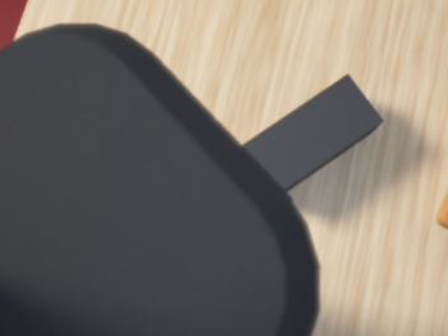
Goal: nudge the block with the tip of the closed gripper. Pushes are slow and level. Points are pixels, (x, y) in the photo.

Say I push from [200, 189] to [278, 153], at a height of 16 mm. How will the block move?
It slides along with almost no turn.
